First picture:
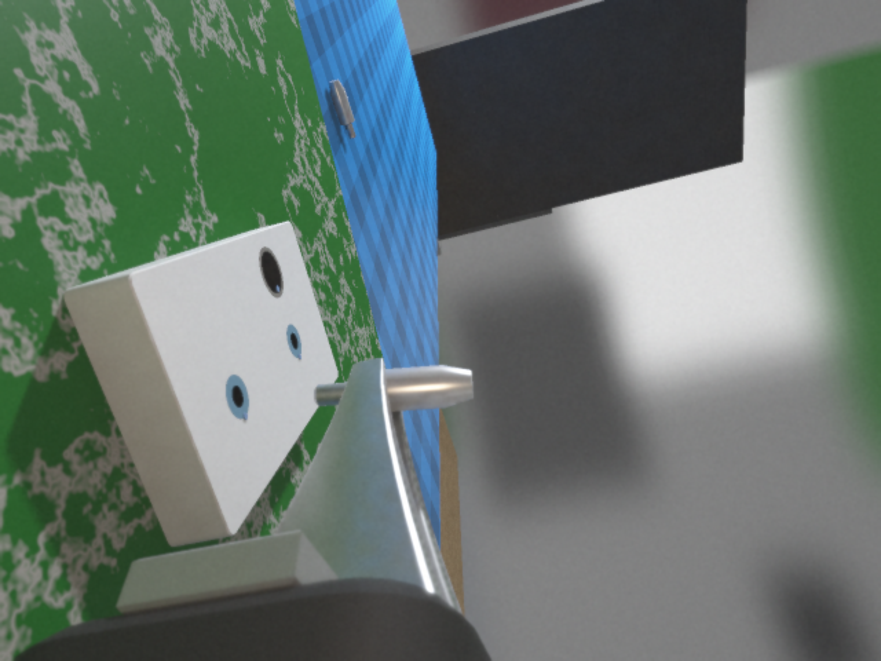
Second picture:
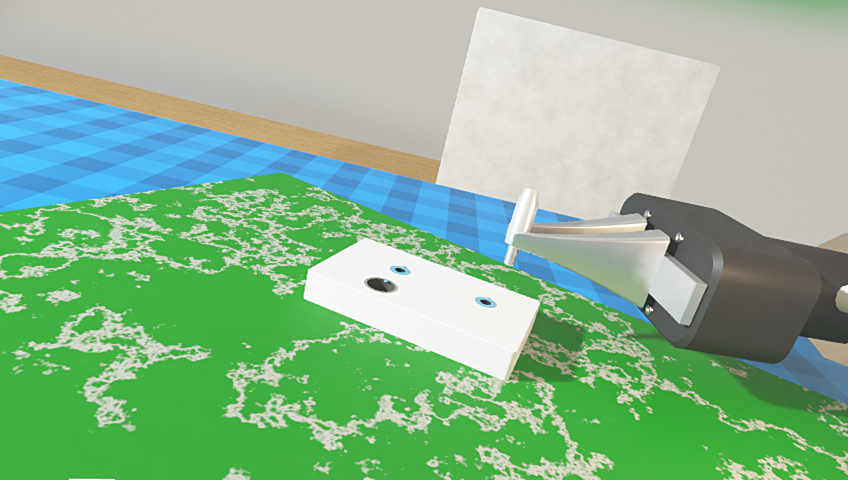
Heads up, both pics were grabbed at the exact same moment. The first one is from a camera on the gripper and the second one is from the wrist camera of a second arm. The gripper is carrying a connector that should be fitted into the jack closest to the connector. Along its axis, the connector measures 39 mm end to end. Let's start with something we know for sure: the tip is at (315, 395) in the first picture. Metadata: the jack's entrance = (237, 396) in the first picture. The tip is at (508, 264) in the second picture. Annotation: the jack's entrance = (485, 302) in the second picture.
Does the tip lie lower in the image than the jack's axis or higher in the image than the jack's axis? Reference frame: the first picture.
Lower

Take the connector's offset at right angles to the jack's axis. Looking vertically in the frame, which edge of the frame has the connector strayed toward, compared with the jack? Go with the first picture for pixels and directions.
The bottom edge

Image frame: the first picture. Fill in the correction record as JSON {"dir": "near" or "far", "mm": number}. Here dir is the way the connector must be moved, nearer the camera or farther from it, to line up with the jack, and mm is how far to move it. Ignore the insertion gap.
{"dir": "far", "mm": 4.4}

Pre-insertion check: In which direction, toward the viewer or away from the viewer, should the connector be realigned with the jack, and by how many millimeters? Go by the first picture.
Away from the viewer, 4.4 mm

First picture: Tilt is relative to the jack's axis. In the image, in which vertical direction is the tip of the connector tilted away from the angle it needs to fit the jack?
Up

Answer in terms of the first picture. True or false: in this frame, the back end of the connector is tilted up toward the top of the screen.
False

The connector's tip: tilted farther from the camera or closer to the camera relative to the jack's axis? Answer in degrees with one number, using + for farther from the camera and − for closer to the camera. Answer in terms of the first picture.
-3

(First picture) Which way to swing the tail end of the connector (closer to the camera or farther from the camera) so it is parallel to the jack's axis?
Closer
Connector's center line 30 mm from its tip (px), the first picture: (434, 387)
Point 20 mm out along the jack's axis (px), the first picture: (308, 381)
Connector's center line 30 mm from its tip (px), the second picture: (526, 208)
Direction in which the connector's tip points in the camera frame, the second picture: [-0.26, 0.94, 0.20]
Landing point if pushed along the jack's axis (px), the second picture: (496, 304)
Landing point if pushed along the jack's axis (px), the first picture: (232, 413)

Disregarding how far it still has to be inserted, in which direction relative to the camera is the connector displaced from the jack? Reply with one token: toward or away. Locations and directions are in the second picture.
away

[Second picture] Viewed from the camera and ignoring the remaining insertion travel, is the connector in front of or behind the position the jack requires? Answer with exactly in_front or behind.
behind

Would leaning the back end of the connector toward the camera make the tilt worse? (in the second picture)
No

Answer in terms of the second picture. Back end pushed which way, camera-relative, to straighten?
Toward the camera.
